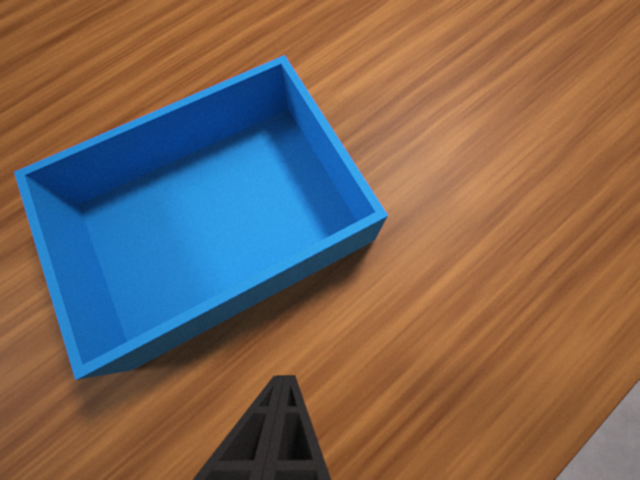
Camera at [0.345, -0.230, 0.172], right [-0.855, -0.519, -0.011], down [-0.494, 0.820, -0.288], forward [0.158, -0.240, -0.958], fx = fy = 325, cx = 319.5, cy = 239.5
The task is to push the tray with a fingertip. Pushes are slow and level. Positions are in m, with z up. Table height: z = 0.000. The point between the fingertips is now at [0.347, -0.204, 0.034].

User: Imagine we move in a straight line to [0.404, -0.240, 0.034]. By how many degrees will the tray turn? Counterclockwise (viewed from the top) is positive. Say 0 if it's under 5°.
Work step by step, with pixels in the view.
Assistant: The push goes from [285, 393] to [220, 245].
In the view, it goes mostly up.
The center of mass is at [213, 213]. Projected to the push's height, it's at [199, 197].
The push's line passes through the center of mass.
Pushing up, through the center of mass, slides it with almost no turn.
Answer: 0
